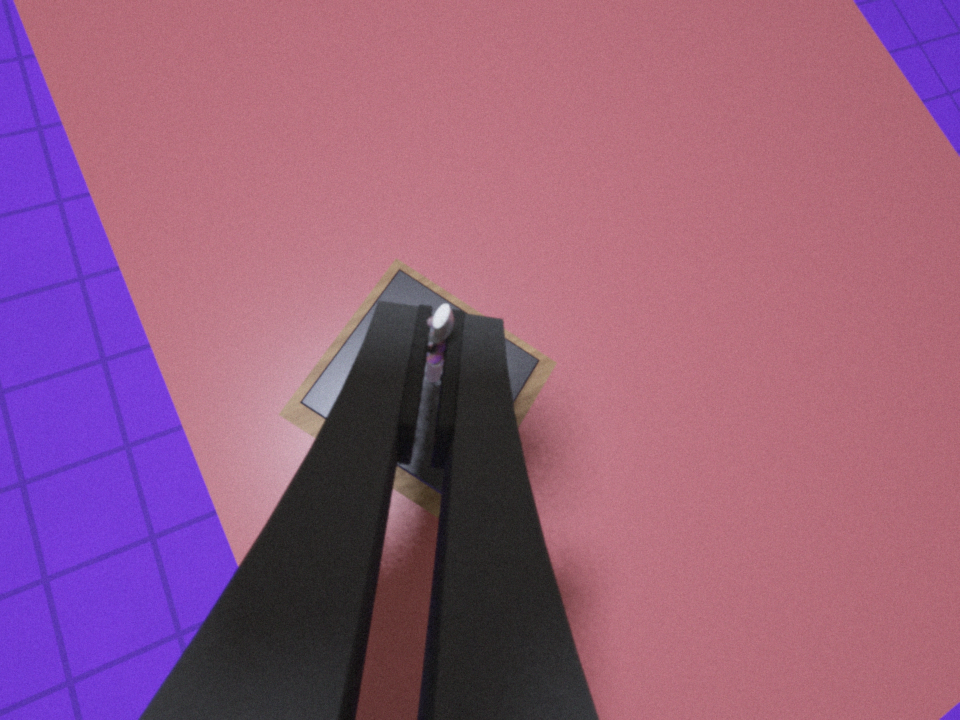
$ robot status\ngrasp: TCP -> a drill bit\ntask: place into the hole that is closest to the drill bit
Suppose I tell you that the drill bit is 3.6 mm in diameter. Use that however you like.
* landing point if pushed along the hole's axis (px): (431, 387)
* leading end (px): (433, 375)
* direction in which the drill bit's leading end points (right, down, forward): [-0.13, 0.18, 0.98]
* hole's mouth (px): (436, 378)
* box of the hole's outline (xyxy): [429, 372, 443, 385]

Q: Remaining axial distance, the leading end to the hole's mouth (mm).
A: Can't tell exactly from nearly end-on: probably 17 to 31 mm. A look from the side would settle it.

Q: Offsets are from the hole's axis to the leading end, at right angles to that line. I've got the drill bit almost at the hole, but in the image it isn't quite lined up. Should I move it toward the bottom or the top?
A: top

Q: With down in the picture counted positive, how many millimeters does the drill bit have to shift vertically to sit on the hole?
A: -2.6 mm
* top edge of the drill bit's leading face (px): (433, 368)
